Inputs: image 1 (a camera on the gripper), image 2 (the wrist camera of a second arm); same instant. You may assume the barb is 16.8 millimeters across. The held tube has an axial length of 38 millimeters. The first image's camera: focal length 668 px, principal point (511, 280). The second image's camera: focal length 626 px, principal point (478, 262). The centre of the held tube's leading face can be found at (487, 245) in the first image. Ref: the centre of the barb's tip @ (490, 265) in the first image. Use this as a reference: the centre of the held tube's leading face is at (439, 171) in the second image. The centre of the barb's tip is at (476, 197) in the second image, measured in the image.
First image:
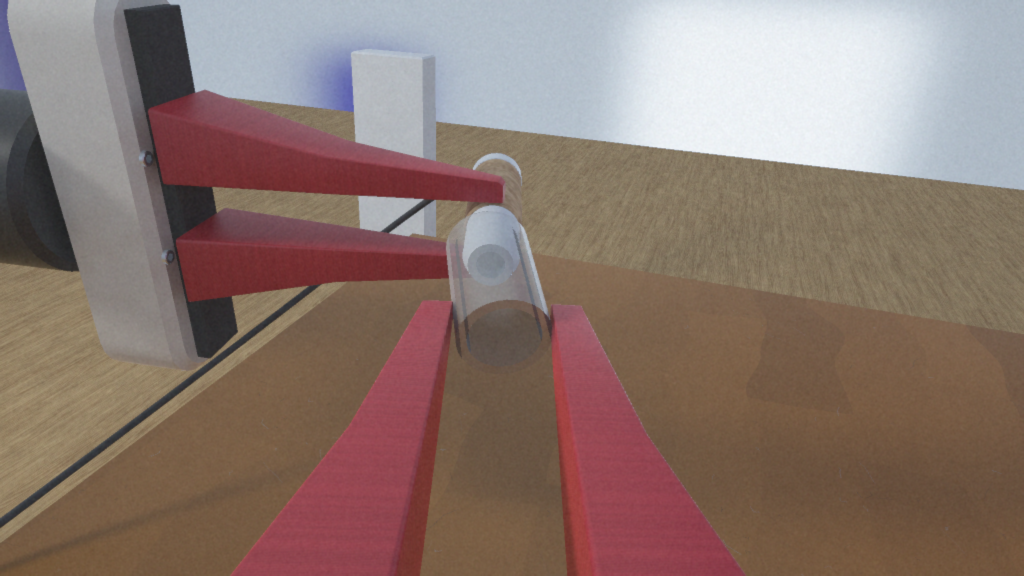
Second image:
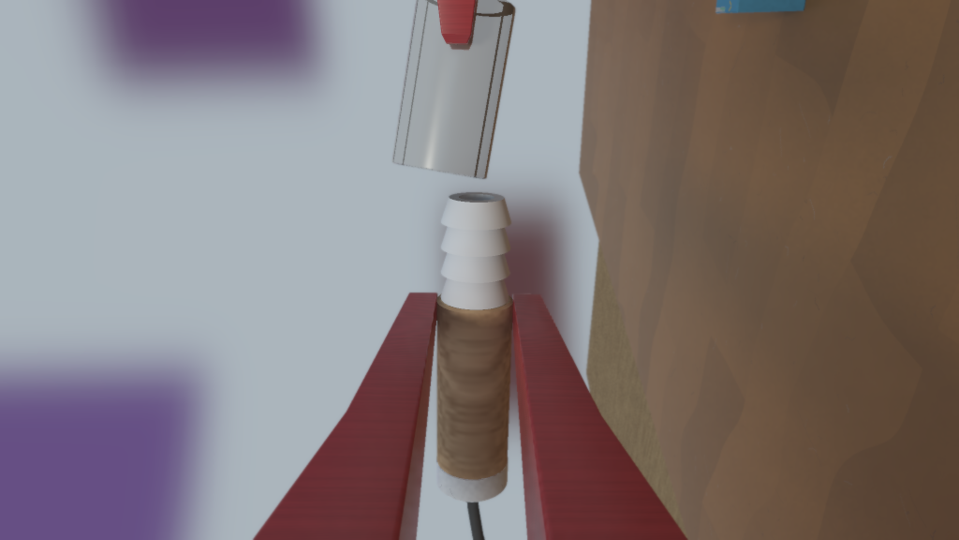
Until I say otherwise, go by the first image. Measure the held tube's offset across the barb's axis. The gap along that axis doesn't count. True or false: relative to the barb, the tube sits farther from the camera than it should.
False
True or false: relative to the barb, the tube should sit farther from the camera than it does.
True
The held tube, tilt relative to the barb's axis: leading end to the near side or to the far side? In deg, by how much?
9° to the near side
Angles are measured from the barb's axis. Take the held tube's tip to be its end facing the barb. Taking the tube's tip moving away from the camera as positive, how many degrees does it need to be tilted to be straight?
9°
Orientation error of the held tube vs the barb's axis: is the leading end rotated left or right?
Left
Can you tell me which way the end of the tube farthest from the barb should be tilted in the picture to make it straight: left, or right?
Left
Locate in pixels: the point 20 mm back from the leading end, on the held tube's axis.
(495, 290)
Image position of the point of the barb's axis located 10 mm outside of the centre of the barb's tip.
(489, 281)
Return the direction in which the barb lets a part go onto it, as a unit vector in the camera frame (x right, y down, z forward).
[0.00, -0.46, 0.89]
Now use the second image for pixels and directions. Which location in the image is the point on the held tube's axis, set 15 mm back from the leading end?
(450, 105)
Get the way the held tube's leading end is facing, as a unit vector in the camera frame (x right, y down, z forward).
[-0.17, 0.97, 0.14]
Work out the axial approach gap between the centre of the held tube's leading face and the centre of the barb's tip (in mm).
6.1
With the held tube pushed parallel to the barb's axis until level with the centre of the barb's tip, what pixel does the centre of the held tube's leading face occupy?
(439, 197)
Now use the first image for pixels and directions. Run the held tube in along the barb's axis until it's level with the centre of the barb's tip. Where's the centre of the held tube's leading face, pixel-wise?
(487, 236)
